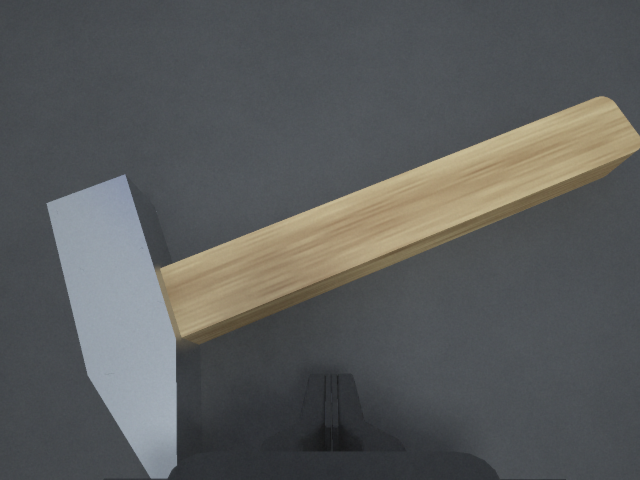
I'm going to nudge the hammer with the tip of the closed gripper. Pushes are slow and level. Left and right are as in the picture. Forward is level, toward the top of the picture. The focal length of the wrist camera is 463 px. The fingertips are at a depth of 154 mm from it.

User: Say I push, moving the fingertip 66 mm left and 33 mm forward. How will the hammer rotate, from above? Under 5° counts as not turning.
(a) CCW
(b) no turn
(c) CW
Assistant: b

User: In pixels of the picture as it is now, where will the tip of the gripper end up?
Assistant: (147, 303)
